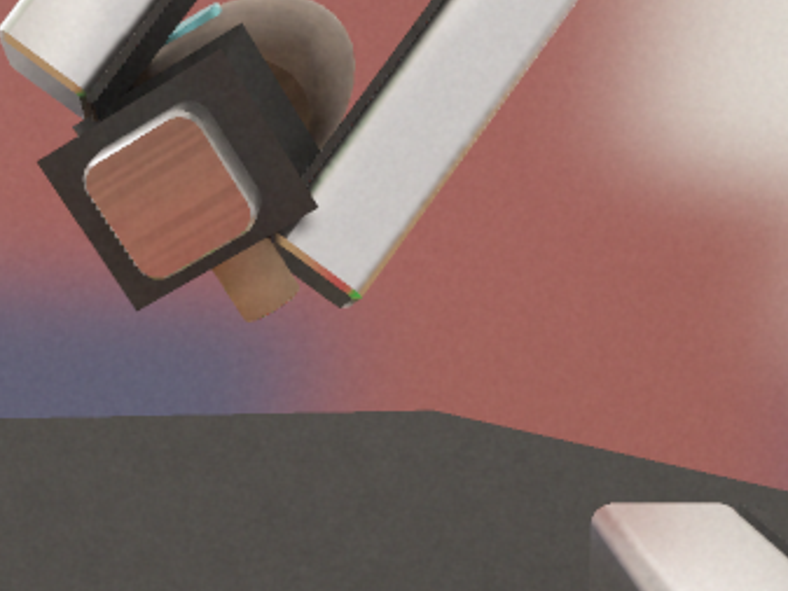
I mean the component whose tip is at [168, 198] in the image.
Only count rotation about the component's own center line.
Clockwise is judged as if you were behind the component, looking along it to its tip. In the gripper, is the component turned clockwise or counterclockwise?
counterclockwise
